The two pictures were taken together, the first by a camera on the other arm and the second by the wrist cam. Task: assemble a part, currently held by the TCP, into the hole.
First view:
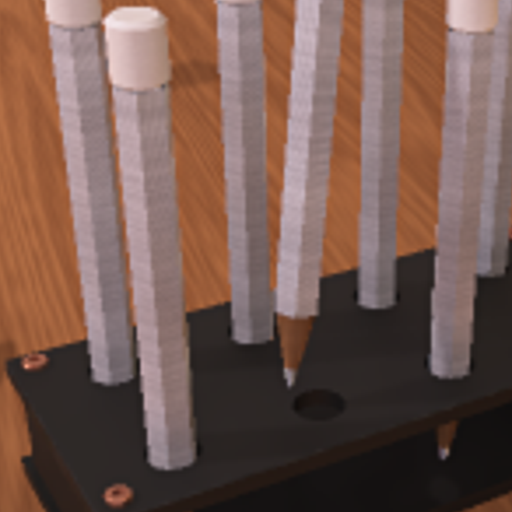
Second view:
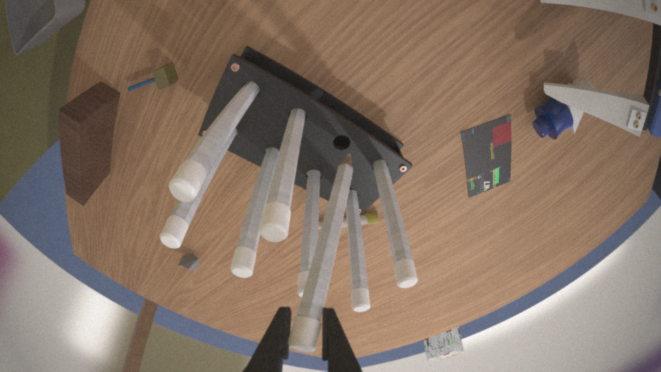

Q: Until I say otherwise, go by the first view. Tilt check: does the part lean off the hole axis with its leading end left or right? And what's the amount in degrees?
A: 5° left
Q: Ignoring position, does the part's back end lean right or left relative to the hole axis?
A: right
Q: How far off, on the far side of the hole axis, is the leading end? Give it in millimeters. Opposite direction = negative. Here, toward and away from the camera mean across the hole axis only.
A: -2.0
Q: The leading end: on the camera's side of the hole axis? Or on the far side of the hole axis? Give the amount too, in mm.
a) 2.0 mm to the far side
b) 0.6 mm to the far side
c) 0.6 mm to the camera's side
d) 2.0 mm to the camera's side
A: d
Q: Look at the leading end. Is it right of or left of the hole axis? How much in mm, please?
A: 6.3 mm left
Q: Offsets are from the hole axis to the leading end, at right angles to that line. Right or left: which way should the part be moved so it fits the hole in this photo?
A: right
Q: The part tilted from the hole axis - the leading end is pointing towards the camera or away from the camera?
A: towards
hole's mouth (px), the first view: (319, 404)
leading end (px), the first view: (290, 385)
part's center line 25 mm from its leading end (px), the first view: (298, 277)
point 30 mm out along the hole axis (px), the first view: (318, 288)
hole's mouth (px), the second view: (341, 142)
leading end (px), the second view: (349, 153)
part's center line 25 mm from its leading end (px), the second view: (343, 177)
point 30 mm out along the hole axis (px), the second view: (344, 169)
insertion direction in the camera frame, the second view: [0.00, -0.65, 0.76]
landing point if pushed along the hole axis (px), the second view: (348, 148)
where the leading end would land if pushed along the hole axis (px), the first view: (290, 410)
